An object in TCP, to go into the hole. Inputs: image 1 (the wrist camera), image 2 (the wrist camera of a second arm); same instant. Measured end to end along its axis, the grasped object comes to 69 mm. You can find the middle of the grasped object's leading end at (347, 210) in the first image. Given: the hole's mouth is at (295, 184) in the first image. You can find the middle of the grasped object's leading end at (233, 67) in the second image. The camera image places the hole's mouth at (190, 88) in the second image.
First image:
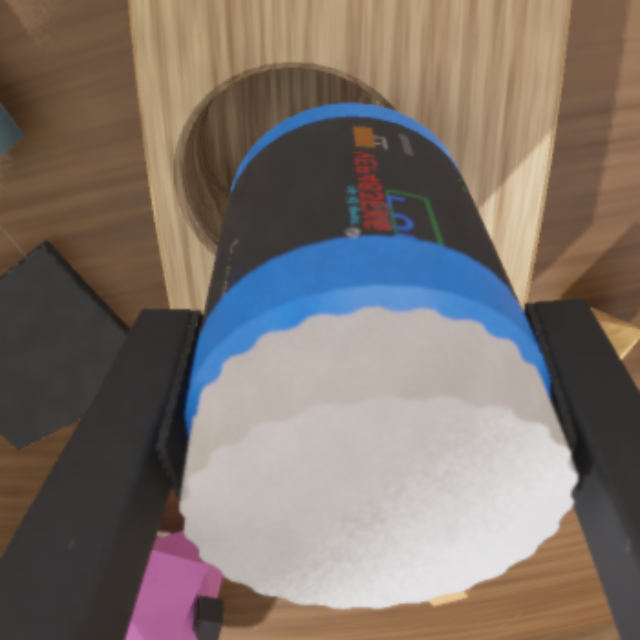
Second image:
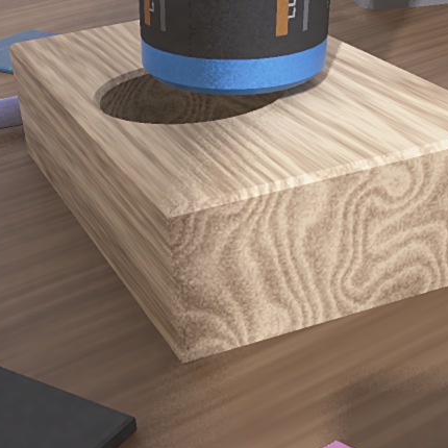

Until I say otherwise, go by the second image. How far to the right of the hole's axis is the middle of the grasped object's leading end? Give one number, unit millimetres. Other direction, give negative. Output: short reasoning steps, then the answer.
Leading end at (233, 67), hole at (190, 88)
Gap along the axis ≈ 4.2 mm
Pushed straight in, it lands at (234, 84)
Its miss has a component of 43.4 px to the right
Scale that way ≈ 4.0 px/mm
Offset = 43.4 / 4.0 = 10.8 mm
Final answer: 10.8

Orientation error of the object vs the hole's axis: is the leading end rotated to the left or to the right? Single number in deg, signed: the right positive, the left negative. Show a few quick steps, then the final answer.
Leading end at (233, 67)
10 mm back along its center line: (233, 25)
If it were straight, that would be at (230, 25)
The difference has a component of 2.8 px to the right
At about 4.15 px/mm, that's 2.8 / 4.15 = 0.7 mm
Its rear end leans asin(0.7 / 10) = 4° that way, so its leading end points to the left
Final answer: -4

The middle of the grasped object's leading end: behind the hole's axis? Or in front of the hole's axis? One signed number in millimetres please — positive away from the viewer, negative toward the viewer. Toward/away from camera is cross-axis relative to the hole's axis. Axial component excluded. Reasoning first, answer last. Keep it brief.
The second image: leading end at (233, 67), hole at (190, 88)
The first image: leading end at (347, 210), hole at (295, 184)
Let g be the gap along the axis, d the offset away from the second image's camera, and s the offset to the right in the second image
s ≈ 10.9 mm
In the second image it looks 4.1 mm out along the axis: 0.95 g + 0.31 d - 0.01 s = 4.1
In the first image it looks 3.1 mm out along the axis: 0.44 g - 0.88 d + 0.16 s = 3.1
Solving: g = 4.2 mm, d = 0.6 mm
Final answer: 0.6

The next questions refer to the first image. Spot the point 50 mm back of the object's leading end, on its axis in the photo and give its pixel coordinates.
(368, 404)

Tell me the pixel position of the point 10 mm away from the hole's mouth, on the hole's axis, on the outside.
(290, 208)

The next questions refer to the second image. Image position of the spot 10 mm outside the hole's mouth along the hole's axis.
(187, 48)

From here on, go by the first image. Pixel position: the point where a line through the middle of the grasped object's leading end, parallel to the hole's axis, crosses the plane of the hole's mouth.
(347, 200)
